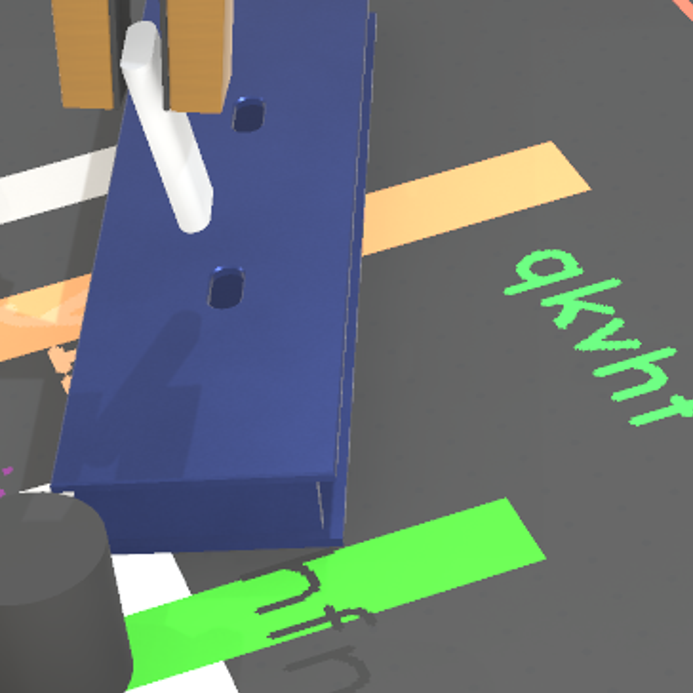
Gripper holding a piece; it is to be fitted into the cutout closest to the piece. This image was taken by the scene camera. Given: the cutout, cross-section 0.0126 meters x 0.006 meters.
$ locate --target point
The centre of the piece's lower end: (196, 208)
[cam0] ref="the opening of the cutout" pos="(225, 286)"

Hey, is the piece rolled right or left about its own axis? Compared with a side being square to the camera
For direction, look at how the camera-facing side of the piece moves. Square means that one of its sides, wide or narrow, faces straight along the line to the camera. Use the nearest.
left
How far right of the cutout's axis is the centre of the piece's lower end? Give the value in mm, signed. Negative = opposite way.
-3
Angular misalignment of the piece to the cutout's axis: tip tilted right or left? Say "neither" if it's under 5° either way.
right
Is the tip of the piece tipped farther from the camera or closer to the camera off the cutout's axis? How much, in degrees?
farther, 7°
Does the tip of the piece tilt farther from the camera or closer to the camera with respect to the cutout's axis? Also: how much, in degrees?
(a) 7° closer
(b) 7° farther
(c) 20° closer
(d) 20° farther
b
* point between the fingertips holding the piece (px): (147, 90)
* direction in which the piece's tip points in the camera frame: [0.25, 0.57, 0.78]
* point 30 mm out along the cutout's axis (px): (204, 142)
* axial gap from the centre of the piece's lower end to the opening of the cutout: 17 mm
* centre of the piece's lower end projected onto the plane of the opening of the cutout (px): (208, 286)
